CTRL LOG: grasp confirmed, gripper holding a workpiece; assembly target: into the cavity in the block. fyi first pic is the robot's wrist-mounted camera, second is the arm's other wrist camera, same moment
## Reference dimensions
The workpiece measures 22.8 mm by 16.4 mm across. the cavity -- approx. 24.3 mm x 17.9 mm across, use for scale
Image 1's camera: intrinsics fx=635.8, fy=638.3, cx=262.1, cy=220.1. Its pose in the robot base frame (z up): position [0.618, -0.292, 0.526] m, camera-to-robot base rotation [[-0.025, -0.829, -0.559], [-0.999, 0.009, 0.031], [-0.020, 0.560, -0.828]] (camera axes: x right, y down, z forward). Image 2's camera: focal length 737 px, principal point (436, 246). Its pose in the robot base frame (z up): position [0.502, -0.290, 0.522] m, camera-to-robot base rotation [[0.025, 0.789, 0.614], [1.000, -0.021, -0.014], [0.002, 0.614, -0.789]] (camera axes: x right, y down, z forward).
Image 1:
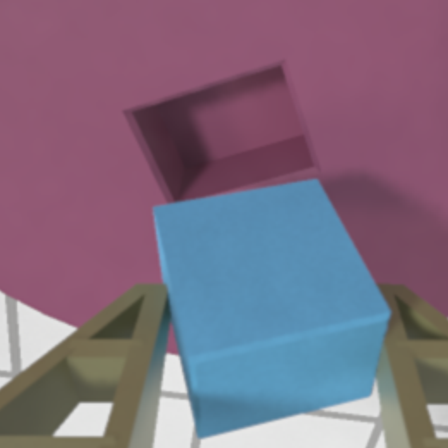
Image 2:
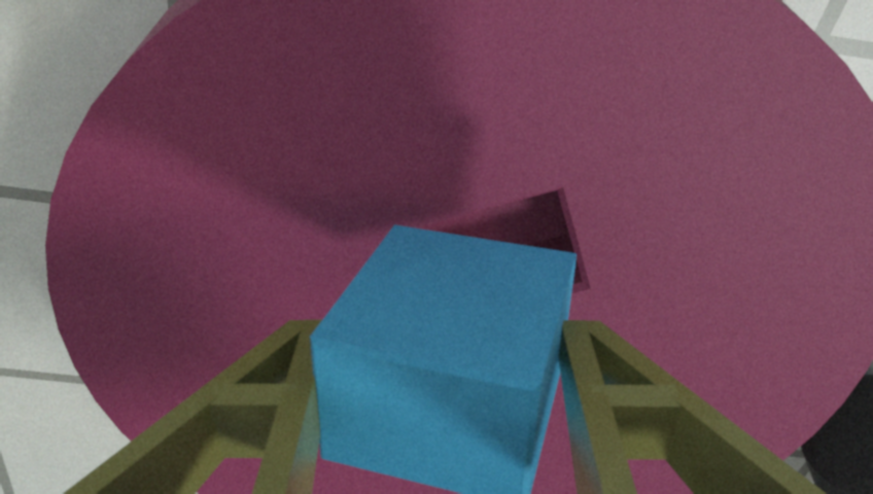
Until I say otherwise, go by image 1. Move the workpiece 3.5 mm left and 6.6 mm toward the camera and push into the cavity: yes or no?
No. Swing the workpiece's tail end 18° left and 6° toward the camera, pivoting on its leading end. Roll it 18° counterclockwise, as seen from its tail end. Then make that move, and guide it straight in.
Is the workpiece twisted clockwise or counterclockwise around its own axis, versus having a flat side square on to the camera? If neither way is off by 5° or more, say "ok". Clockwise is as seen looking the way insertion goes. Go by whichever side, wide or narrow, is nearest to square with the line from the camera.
Clockwise
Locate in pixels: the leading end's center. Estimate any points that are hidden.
(237, 234)
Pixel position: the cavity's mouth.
(224, 142)
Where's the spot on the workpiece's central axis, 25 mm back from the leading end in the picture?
(289, 377)
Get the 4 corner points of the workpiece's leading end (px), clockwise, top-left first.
(157, 206), (311, 180), (305, 257), (167, 284)
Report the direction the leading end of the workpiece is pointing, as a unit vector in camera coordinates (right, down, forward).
[-0.27, -0.65, 0.71]
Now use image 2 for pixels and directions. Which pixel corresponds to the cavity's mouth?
(491, 262)
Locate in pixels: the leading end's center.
(480, 292)
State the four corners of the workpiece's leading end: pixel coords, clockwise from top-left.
(400, 227), (571, 254), (559, 356), (401, 325)
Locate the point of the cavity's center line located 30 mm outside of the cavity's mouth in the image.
(507, 423)
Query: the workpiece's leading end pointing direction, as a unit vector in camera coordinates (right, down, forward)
[0.29, -0.47, 0.83]
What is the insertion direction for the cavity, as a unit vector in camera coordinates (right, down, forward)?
[0.00, -0.61, 0.79]
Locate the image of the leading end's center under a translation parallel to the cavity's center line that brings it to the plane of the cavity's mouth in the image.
(475, 224)
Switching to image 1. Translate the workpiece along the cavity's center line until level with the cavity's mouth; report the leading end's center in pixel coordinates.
(241, 181)
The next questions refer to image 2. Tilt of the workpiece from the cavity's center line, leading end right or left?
Right
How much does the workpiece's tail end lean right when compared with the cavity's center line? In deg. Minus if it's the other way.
-16
